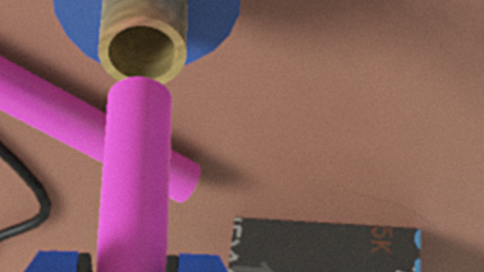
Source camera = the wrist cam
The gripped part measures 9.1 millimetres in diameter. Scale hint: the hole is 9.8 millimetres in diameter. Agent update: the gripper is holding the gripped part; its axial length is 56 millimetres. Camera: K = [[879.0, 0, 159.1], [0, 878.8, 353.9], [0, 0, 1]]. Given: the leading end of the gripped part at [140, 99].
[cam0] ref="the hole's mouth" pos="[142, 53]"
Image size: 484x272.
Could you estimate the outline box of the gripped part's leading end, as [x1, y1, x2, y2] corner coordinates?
[108, 76, 171, 121]
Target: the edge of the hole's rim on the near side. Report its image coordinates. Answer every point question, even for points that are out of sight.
[143, 25]
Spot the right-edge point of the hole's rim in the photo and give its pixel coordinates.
[176, 55]
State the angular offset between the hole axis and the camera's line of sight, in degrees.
42
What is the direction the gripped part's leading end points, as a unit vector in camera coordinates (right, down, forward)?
[0.03, -0.90, 0.43]
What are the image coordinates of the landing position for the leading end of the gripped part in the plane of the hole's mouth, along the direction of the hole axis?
[141, 71]
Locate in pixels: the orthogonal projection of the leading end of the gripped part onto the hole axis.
[140, 82]
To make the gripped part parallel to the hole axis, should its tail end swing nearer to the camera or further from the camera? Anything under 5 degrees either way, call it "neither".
neither
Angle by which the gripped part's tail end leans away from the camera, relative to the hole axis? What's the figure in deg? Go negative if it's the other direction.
4
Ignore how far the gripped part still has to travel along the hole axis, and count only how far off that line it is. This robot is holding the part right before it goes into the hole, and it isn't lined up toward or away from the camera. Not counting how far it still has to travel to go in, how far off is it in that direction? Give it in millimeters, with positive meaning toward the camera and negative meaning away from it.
-3.3 mm
